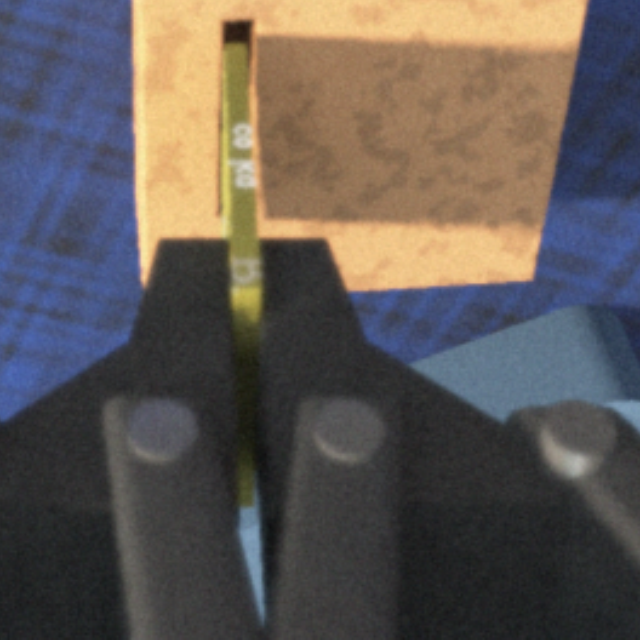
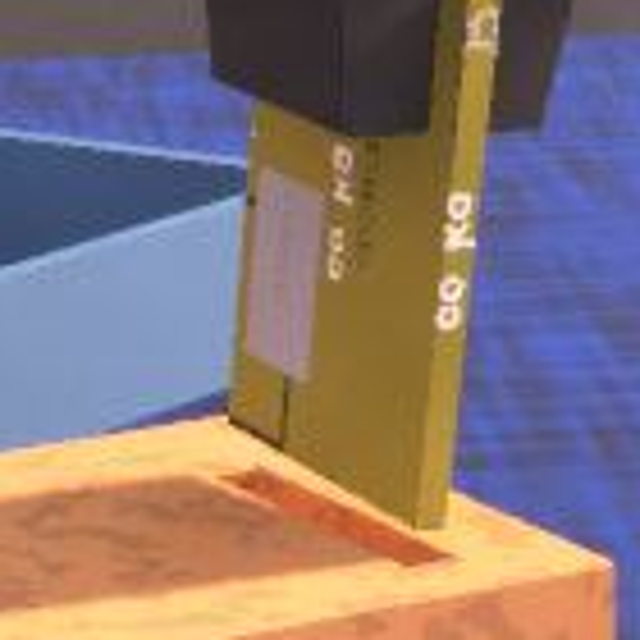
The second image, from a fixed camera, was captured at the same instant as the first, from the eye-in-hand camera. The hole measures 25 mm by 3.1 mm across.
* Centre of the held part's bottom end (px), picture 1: [232, 143]
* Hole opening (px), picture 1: [237, 123]
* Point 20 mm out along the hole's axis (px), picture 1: [263, 276]
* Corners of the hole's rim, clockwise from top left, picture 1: [224, 22], [257, 21], [249, 214], [219, 216]
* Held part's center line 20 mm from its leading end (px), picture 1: [239, 292]
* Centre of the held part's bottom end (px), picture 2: [332, 475]
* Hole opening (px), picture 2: [328, 513]
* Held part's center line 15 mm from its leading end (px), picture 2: [354, 238]
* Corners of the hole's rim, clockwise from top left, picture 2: [212, 473], [255, 465], [453, 557], [408, 565]
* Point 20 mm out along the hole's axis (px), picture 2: [324, 194]
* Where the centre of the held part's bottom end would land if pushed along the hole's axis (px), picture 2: [332, 509]
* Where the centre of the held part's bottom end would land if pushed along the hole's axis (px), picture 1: [230, 128]
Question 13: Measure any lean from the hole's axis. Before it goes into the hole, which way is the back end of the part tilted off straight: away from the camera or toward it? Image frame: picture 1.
The back end is tilted 4° toward the camera.
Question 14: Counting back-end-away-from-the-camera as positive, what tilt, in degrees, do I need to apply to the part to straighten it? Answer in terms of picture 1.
4 degrees
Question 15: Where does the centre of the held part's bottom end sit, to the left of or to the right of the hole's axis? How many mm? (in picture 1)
0.8 mm left
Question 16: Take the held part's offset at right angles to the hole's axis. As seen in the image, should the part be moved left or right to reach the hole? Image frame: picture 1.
Right
